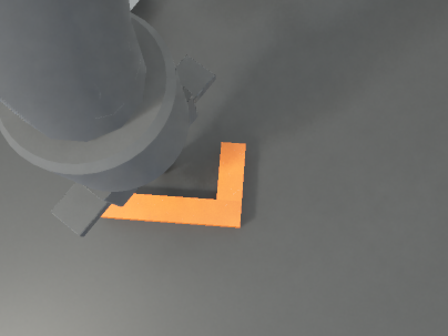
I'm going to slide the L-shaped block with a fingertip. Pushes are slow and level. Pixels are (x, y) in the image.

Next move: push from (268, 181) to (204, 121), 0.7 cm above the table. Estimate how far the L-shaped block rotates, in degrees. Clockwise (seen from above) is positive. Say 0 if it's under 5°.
-33
